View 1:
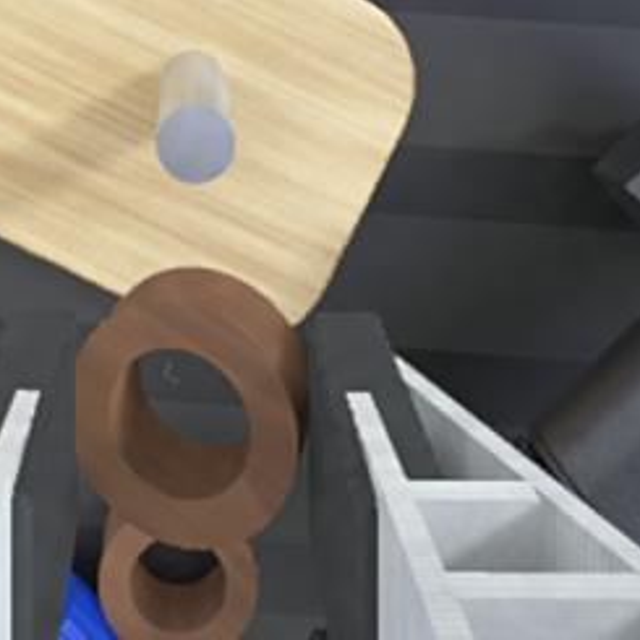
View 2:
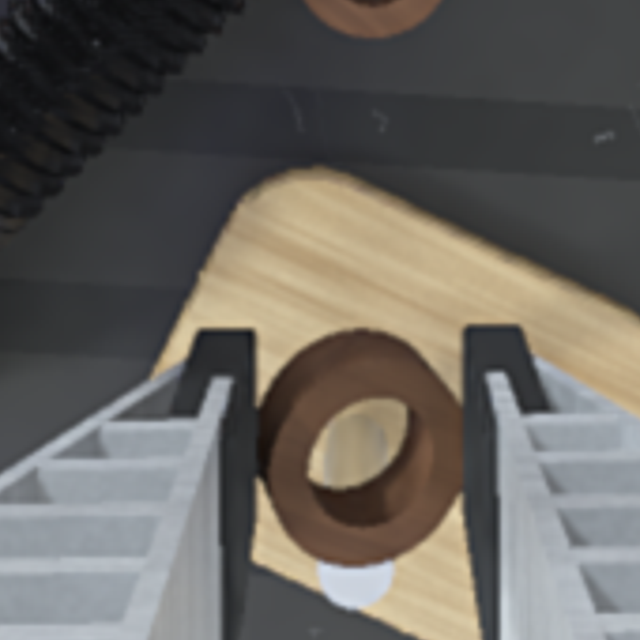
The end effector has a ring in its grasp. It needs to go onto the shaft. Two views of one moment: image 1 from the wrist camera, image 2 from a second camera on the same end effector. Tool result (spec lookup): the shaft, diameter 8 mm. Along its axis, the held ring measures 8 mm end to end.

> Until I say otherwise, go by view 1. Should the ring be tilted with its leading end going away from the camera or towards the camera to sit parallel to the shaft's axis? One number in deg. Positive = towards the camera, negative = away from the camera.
2
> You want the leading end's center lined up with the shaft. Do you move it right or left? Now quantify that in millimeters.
left, 0.2 mm
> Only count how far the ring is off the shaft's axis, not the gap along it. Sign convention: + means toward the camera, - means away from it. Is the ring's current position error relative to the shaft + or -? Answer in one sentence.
The error is -.
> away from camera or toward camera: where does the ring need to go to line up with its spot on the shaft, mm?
toward camera, 19.0 mm
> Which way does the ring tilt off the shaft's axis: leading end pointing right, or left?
right
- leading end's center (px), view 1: [204, 376]
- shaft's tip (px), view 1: [195, 144]
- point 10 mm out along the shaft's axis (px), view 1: [196, 177]
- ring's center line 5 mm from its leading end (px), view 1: [188, 405]
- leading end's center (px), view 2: [348, 425]
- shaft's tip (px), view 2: [355, 570]
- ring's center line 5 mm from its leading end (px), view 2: [363, 449]
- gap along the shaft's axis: 7.7 mm
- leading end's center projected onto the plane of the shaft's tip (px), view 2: [349, 393]
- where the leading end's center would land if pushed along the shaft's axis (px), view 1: [202, 334]
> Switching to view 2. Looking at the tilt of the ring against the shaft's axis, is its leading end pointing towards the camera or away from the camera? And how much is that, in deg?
towards, 1°
